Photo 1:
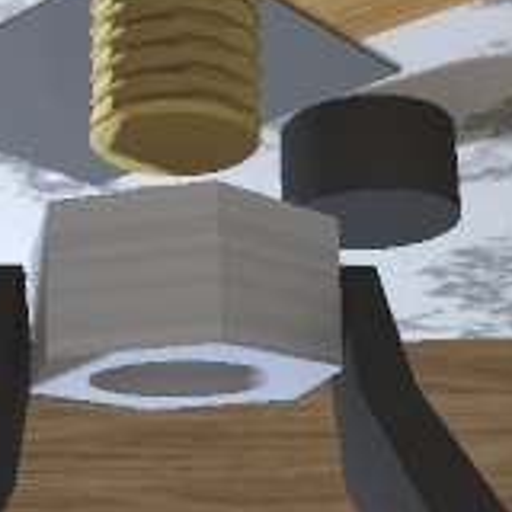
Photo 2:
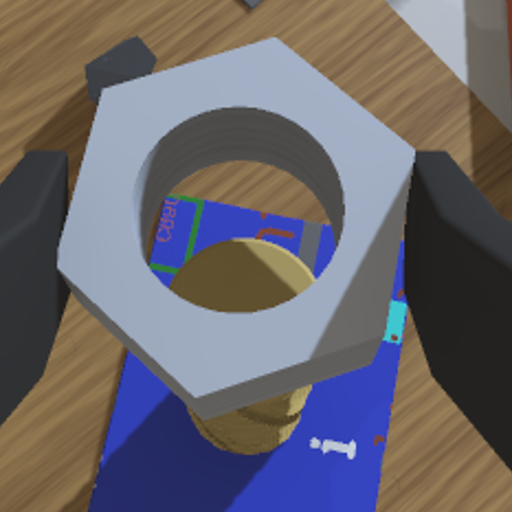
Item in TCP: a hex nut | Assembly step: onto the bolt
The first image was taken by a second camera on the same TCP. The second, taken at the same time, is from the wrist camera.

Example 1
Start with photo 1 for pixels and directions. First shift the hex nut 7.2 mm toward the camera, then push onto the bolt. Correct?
Yes. It's already straight, so go ahead.
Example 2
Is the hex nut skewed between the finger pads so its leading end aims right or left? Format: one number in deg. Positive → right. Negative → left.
-1.2
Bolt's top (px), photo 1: (175, 146)
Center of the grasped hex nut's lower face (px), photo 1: (178, 234)
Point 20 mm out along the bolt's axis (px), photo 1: (176, 288)
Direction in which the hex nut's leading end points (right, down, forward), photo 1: [-0.02, -0.96, 0.27]
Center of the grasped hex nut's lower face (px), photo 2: (240, 250)
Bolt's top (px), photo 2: (244, 319)
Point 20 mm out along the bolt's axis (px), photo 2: (243, 290)
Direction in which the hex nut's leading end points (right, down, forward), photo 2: [0.02, 0.40, 0.92]
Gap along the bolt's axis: 10.1 mm
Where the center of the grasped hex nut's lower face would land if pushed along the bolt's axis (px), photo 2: (241, 267)
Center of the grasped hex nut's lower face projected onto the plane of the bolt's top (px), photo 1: (178, 166)
